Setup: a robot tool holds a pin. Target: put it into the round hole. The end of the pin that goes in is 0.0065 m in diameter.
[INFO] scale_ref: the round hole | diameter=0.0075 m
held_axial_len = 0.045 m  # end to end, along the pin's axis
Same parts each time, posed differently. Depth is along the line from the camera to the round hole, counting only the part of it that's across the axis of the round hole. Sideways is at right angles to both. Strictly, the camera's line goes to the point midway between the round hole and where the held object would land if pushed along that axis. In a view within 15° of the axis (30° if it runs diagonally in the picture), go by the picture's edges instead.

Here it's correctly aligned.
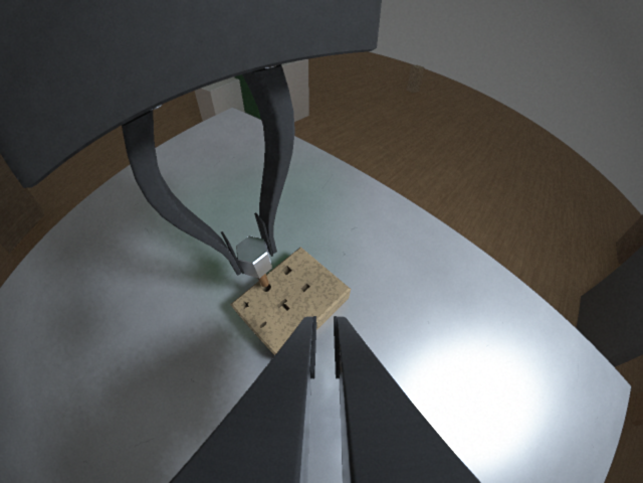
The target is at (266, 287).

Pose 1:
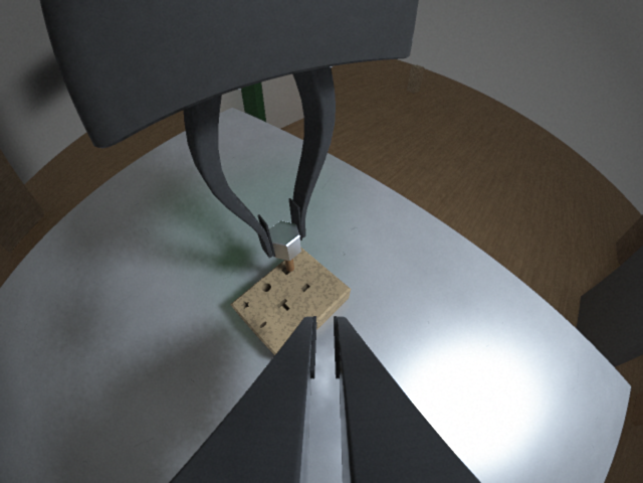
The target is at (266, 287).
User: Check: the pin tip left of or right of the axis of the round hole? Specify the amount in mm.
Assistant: right, 22 mm

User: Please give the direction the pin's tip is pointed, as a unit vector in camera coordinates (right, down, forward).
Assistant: [-0.02, 0.58, 0.81]

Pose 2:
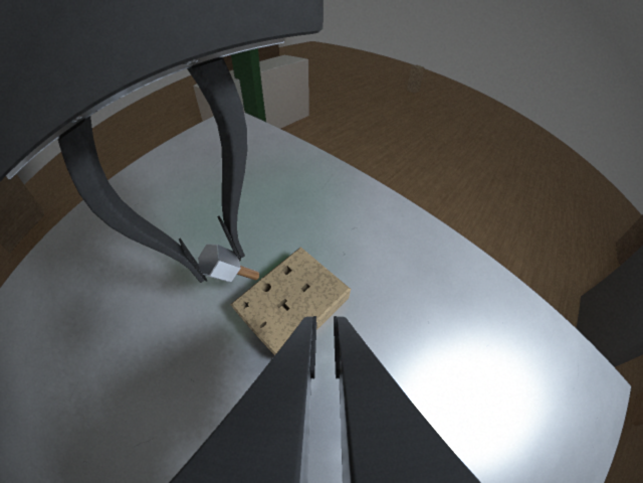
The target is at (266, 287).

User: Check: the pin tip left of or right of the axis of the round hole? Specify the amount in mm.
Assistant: left, 4 mm

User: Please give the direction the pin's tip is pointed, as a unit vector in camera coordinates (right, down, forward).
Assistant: [0.41, 0.30, 0.86]

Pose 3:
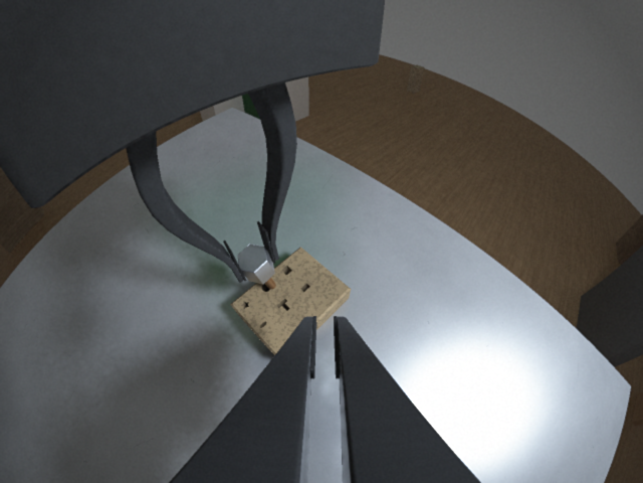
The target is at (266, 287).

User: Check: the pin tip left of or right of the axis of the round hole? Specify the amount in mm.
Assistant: right, 4 mm

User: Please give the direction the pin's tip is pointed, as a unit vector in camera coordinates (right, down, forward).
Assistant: [0.09, 0.51, 0.85]

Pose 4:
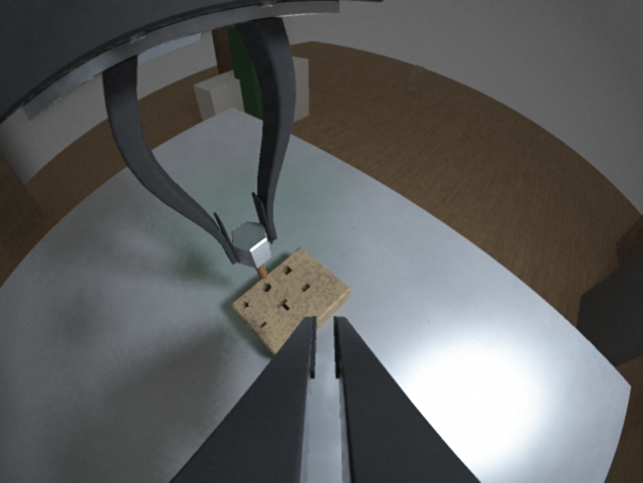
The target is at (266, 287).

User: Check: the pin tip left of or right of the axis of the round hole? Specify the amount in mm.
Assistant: right, 1 mm

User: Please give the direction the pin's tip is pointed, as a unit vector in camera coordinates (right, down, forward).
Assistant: [-0.03, 0.58, 0.82]
